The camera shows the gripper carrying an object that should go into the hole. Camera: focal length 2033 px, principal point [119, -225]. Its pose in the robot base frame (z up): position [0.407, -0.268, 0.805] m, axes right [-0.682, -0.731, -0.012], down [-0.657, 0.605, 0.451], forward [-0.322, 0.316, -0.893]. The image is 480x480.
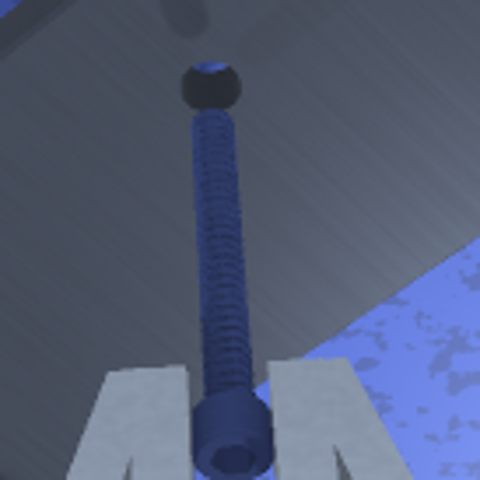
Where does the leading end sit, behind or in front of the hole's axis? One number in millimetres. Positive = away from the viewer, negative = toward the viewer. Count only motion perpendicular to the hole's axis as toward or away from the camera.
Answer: 0.0
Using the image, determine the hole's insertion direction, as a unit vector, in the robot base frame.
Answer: [0.00, 0.00, -1.00]
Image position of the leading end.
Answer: [212, 123]
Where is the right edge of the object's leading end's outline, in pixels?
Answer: [234, 122]
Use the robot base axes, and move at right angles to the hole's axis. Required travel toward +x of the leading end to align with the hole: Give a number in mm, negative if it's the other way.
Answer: 0.0
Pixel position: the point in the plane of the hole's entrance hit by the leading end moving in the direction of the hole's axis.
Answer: [210, 86]
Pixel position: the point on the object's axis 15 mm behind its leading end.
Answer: [222, 290]
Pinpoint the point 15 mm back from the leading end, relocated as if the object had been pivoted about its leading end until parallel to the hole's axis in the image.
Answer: [219, 273]
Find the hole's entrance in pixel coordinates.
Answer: [210, 87]
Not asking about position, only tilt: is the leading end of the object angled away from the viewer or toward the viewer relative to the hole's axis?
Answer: Toward
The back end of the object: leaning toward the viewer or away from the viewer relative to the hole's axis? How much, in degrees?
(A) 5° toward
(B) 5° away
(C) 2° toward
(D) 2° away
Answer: B
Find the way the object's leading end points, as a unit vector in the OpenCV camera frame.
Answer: [0.00, -0.53, 0.85]
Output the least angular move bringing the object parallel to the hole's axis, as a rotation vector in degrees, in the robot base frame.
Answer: [3, 4, 0]
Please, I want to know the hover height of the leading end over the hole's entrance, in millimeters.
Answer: 4.2
